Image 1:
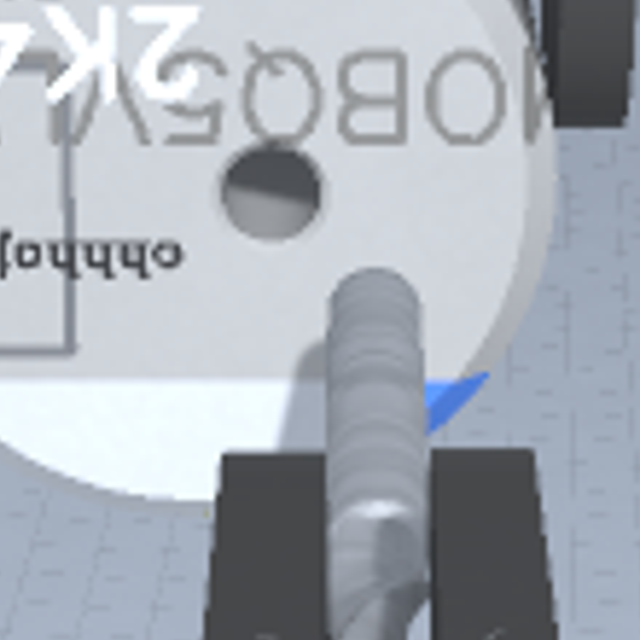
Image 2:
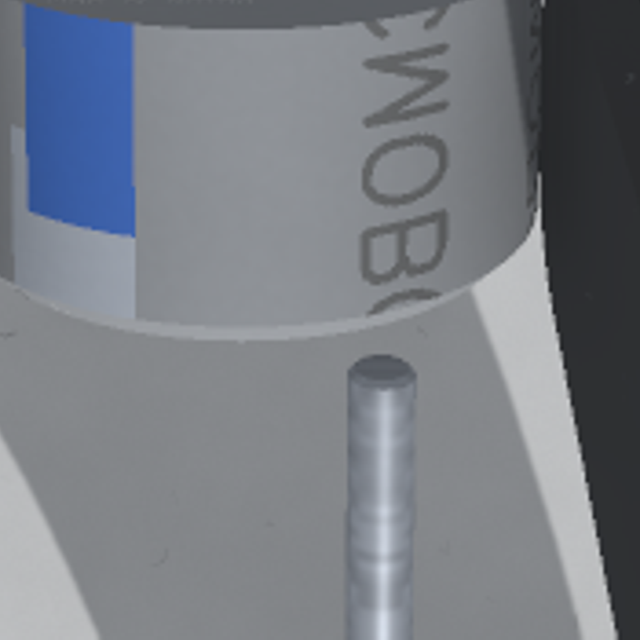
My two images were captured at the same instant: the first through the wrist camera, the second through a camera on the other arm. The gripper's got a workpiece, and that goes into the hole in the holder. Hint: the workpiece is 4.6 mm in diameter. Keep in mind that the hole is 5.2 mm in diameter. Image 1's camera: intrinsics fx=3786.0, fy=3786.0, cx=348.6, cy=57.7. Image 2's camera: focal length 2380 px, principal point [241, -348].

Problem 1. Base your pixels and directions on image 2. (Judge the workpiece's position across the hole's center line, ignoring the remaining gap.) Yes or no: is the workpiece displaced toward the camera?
No
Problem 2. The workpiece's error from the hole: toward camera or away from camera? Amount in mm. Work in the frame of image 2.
Away from camera, 2.3 mm.
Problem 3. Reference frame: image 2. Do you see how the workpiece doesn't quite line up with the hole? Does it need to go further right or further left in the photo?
It needs to go further left.
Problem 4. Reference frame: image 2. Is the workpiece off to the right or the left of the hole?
It's off to the right.
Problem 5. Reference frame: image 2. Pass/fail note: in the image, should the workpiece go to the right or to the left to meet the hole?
To the left
